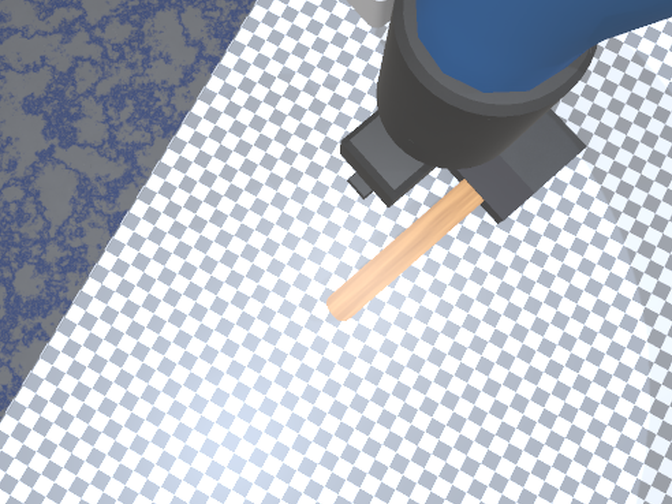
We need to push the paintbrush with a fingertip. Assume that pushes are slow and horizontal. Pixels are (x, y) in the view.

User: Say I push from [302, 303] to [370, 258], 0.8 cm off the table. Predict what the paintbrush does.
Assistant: It slides along with almost no turn.
